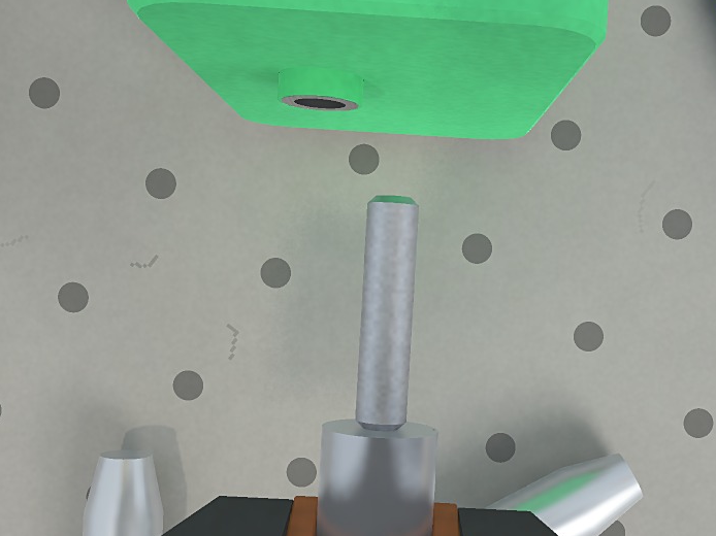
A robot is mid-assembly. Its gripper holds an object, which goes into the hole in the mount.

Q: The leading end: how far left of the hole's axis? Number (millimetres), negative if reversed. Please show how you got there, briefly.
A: Leading end at (393, 197), hole at (320, 103)
Gap along the axis ≈ 8.6 mm
Pushed straight in, it lands at (400, 84)
Its miss has a component of 78.7 px right
Scale that way ≈ 12.24 px/mm
Offset = 78.7 / 12.24 = 6.4 mm
Final answer: -6.4
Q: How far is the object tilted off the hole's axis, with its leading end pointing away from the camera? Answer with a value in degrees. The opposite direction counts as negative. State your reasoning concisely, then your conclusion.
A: Leading end at (393, 197)
20 mm back along its center line: (378, 453)
If it were straight, that would be at (378, 453)
The difference has a component of 0.0 px towards the camera
At about 2.48 px/mm, that's 0.0 / 2.48 = 0.0 mm
Its rear end leans asin(0.0 / 20) = 0° that way
Final answer: 0
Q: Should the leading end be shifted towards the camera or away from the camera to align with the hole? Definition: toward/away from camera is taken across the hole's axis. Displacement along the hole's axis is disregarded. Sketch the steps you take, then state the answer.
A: Leading end at (393, 197), hole at (320, 103)
Gap along the axis ≈ 8.6 mm
Pushed straight in, it lands at (400, 84)
Its miss has a component of 24.6 px towards the camera
Scale that way ≈ 2.35 px/mm
Offset = 24.6 / 2.35 = 10.5 mm
Final answer: away
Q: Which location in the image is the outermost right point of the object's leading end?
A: (411, 198)
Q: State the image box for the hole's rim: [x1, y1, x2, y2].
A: [294, 97, 345, 108]
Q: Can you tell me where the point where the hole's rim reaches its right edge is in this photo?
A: (345, 105)
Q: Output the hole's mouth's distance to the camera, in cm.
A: 8.4 cm
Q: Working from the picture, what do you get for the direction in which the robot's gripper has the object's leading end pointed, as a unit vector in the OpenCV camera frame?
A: [0.06, -1.00, -0.05]
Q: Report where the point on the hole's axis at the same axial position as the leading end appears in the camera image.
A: (314, 202)
